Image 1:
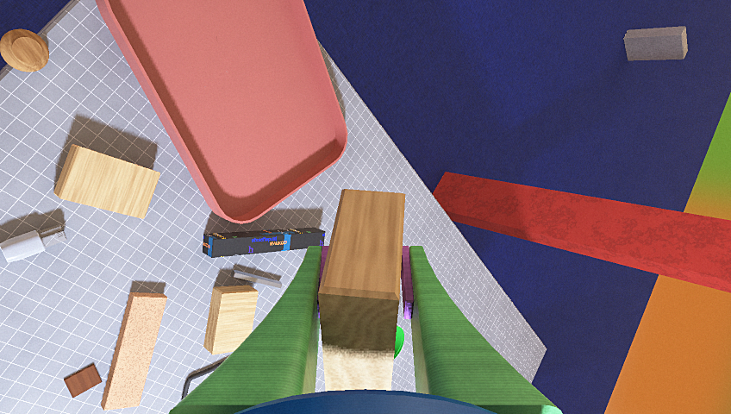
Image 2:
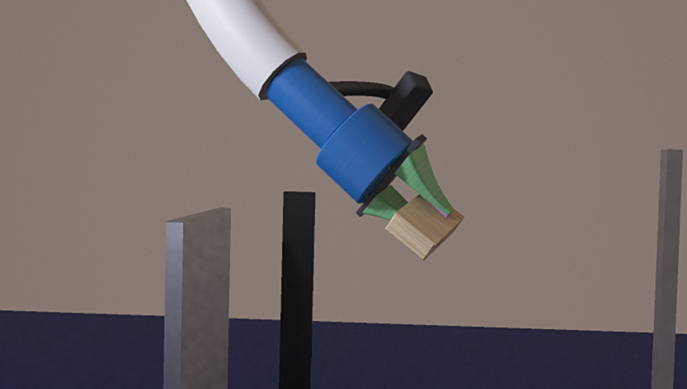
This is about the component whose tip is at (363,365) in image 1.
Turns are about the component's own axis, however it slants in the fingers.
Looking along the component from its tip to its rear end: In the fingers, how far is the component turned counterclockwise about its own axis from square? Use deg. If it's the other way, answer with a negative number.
6

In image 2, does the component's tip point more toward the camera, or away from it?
toward

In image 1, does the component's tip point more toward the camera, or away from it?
away

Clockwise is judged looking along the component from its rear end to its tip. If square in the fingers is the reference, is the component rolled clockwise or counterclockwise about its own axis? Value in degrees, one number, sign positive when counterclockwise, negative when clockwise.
-6

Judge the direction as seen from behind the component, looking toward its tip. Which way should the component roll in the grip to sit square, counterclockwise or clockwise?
counterclockwise
